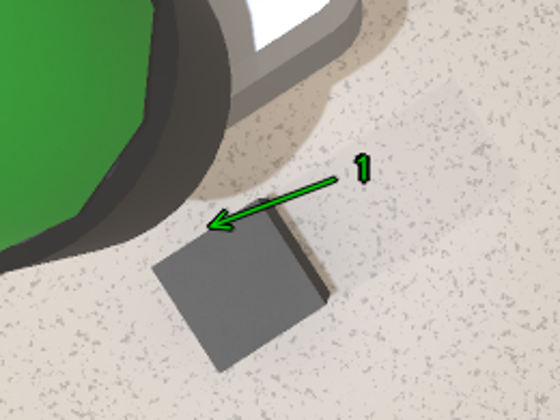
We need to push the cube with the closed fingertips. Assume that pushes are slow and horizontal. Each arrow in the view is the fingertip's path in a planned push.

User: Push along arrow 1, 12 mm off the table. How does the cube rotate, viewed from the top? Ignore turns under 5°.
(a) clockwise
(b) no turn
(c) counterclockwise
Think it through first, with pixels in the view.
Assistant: The push goes from [334, 179] to [211, 225].
In the view, it goes mostly left.
The center of mass is at [245, 281].
The push's line passes above the center of mass.
Pushing left, above the center of mass, turns it counterclockwise.
Answer: c
